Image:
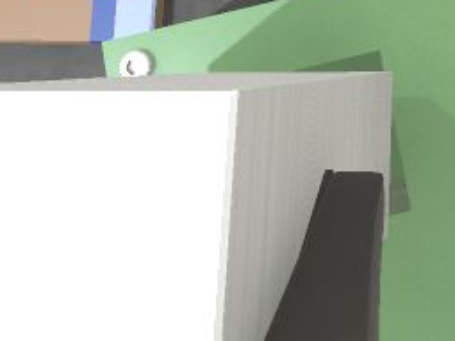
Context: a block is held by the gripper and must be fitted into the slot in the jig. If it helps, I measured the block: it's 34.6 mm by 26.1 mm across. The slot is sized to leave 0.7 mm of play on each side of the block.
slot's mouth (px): (293, 153)
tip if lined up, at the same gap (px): (287, 158)
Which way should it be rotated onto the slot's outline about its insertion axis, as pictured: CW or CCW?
CCW
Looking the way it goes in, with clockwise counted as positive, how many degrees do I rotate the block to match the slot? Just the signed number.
-13
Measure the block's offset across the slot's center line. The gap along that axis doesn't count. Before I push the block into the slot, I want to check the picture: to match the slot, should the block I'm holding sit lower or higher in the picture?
lower
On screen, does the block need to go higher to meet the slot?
No
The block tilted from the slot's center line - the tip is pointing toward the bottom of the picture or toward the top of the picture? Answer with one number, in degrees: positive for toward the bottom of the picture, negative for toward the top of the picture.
+3
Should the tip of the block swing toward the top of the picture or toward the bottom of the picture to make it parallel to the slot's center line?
up
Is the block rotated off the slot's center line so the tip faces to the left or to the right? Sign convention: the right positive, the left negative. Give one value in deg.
+2
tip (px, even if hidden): (288, 152)
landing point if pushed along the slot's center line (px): (294, 148)
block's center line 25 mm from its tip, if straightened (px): (247, 179)
